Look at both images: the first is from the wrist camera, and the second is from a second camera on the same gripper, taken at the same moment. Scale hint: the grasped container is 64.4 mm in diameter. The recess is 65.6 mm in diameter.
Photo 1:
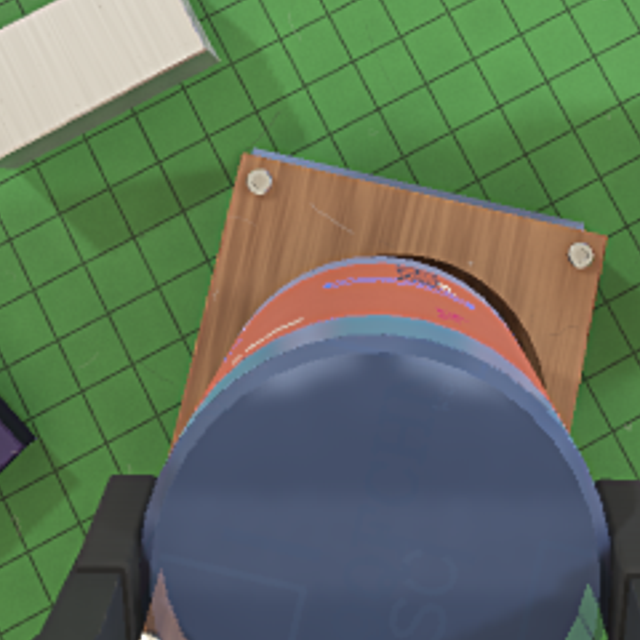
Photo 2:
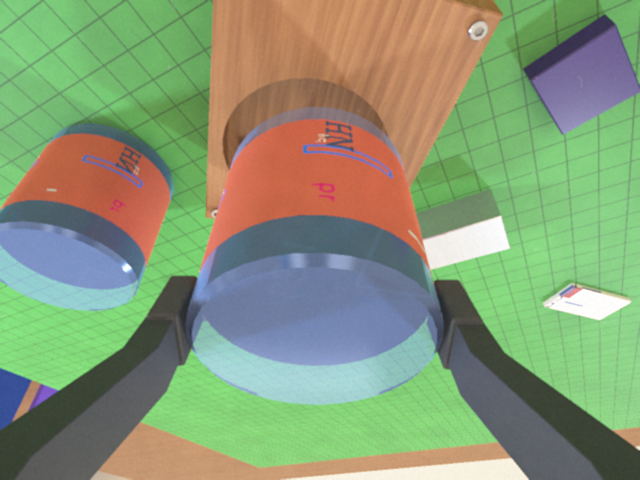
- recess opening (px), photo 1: (397, 405)
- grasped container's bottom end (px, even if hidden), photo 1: (376, 412)
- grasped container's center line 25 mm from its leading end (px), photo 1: (375, 456)
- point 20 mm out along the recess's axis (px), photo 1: (400, 425)
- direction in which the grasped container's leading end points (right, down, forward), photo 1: [0.01, 0.02, 1.00]
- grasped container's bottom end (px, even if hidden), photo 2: (317, 186)
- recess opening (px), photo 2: (306, 156)
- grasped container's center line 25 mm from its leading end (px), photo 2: (316, 230)
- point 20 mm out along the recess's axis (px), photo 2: (303, 190)
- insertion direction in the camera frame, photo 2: [0.02, -0.76, 0.65]
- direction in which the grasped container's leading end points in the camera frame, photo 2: [0.01, -0.68, 0.73]
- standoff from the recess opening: 16 mm
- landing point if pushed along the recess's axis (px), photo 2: (318, 159)
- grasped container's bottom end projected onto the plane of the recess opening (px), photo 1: (375, 397)
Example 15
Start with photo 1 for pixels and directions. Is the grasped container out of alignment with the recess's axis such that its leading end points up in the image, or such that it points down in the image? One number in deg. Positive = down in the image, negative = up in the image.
-6
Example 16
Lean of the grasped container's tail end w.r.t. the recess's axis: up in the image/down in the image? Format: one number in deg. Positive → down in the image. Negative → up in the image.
6
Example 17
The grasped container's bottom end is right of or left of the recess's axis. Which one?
left
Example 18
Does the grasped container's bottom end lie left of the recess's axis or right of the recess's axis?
left
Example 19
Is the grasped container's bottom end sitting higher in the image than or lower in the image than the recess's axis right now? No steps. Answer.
higher
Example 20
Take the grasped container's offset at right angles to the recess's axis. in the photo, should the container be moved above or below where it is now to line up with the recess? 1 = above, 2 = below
2
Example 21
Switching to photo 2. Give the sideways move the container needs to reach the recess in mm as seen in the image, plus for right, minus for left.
-5 mm
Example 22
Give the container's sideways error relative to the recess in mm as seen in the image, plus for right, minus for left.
+5 mm
